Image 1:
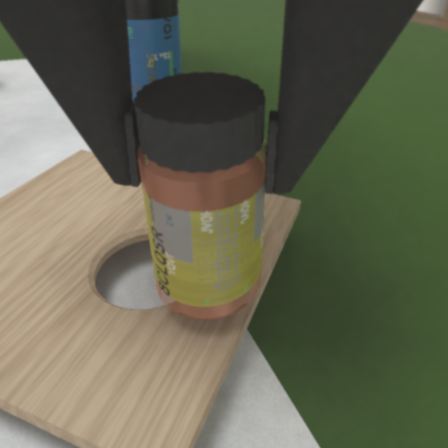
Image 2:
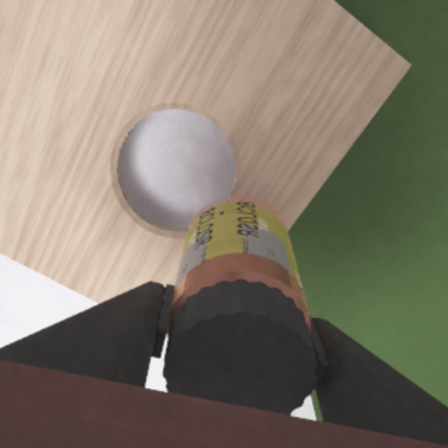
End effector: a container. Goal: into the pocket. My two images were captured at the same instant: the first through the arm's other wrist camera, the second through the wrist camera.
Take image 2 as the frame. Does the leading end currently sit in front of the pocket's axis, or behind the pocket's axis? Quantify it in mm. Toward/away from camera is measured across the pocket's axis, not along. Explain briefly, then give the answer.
Image 2: leading end at (236, 243), pocket at (176, 175)
Image 1: leading end at (209, 278), pocket at (149, 263)
Let g be the gap along the axis, d the offset away from image 2's camera, and s the offset to the right in image 2
s ≈ 19.6 mm
In image 2 it looks 13.1 mm out along the axis: 0.24 g + 0.93 d - 0.28 s = 13.1
In image 1 it looks -7.5 mm out along the axis: 0.75 g - 0.66 d - 0.08 s = -7.5
Solving: g = 7.9 mm, d = 18.0 mm
So: Behind, 18.0 mm
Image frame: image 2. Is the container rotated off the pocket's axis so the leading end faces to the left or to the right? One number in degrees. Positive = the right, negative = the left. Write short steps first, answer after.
Leading end at (236, 243)
50 mm back along its center line: (238, 339)
If it were straight, that would be at (247, 327)
The difference has a component of 7.5 px to the left
At about 4.56 px/mm, that's 7.5 / 4.56 = 1.6 mm
Its rear end leans asin(1.6 / 50) = 2° that way, so its leading end points to the right
So: 2
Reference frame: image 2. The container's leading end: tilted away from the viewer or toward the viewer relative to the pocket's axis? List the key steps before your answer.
Leading end at (236, 243)
50 mm back along its center line: (238, 339)
If it were straight, that would be at (247, 327)
The difference has a component of 12.2 px away from the viewer
At about 3.85 px/mm, that's 12.2 / 3.85 = 3.2 mm
Its rear end leans asin(3.2 / 50) = 4° that way, so its leading end points toward the viewer
So: Toward
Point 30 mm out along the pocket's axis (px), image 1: (143, 191)
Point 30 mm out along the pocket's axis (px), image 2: (167, 204)
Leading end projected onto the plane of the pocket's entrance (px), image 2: (235, 234)
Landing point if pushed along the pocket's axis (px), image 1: (209, 297)
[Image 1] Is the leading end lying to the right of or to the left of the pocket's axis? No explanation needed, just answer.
Right
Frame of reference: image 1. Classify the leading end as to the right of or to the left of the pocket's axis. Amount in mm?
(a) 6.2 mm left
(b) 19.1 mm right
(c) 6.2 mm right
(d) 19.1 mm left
b
